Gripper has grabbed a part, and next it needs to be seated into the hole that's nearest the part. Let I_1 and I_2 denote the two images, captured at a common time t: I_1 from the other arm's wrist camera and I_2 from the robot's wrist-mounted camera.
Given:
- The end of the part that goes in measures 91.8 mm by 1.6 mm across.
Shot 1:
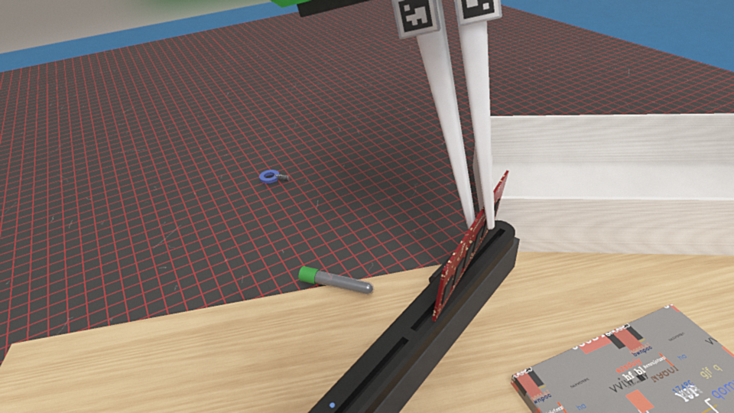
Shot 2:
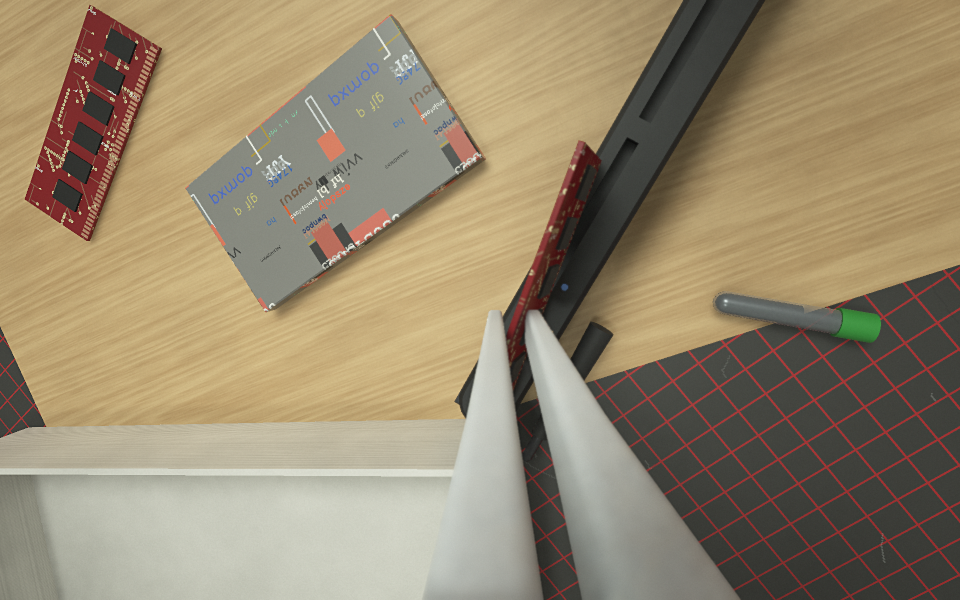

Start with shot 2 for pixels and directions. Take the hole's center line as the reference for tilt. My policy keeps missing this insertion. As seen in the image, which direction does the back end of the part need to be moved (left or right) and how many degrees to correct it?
Right, 6 degrees
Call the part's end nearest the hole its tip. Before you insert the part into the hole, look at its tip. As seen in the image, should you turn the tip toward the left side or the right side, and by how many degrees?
The left side, 6 degrees
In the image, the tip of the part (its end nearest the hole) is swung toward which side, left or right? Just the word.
right
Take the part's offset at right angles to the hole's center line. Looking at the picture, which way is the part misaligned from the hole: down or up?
Down
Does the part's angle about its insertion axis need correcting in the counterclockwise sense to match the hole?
No.
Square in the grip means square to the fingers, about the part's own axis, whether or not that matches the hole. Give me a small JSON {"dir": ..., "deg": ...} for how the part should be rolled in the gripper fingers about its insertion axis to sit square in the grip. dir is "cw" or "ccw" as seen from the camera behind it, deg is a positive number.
{"dir": "ccw", "deg": 20}
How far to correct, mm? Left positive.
-2.1 mm
